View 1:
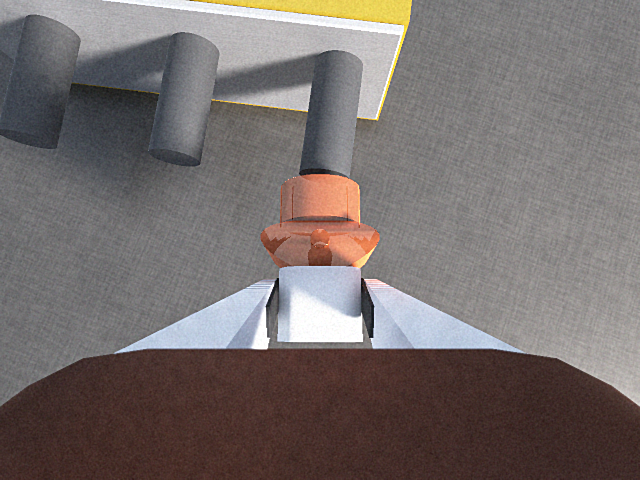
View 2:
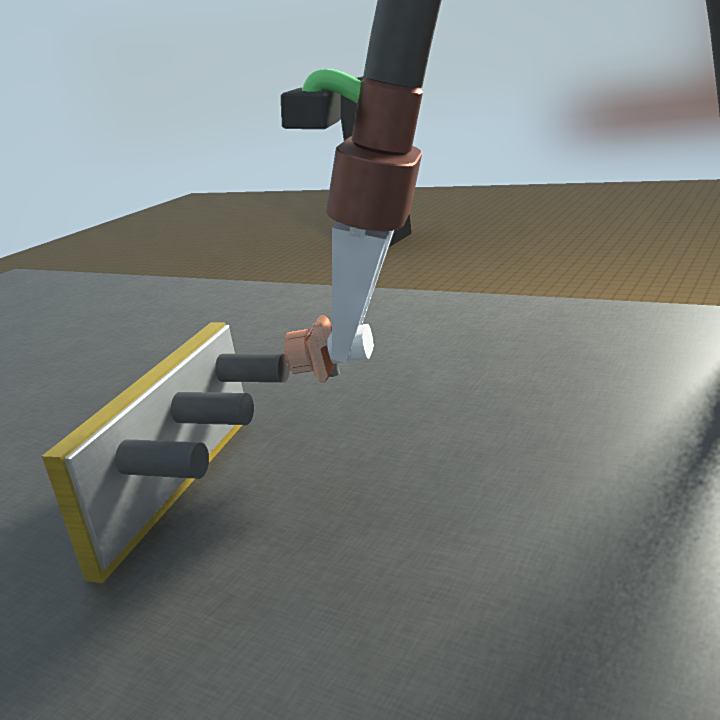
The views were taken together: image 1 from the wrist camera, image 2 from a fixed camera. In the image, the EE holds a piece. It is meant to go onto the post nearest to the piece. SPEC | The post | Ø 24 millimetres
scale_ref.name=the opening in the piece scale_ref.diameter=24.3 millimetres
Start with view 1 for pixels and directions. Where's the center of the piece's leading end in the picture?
[319, 188]

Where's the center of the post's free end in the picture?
[324, 176]

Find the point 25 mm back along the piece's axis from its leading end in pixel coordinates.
[319, 244]

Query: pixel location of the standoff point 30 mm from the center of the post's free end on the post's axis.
[315, 238]

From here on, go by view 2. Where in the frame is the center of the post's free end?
[283, 368]

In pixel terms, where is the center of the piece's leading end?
[291, 353]

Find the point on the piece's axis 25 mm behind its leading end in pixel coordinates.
[320, 348]

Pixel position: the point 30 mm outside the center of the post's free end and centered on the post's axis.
[317, 368]

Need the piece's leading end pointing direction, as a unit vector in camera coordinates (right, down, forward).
[-0.96, 0.15, 0.25]

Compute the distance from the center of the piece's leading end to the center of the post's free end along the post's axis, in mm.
9.7

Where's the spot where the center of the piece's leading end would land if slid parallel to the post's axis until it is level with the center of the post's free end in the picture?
[280, 353]

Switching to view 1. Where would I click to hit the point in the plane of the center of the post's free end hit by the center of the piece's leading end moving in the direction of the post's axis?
[322, 167]

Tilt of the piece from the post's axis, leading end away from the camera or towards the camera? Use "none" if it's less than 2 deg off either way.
Away

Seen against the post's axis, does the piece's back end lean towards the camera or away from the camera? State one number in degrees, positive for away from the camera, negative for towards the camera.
-6

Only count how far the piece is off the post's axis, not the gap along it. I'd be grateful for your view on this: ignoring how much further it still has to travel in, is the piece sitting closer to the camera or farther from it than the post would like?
closer

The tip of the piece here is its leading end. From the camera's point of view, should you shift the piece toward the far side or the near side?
The far side

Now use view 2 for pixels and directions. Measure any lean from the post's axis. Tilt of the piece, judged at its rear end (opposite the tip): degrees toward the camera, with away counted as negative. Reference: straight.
-4°

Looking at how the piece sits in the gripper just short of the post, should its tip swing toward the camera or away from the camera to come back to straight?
Its tip should swing 4° away from the camera.
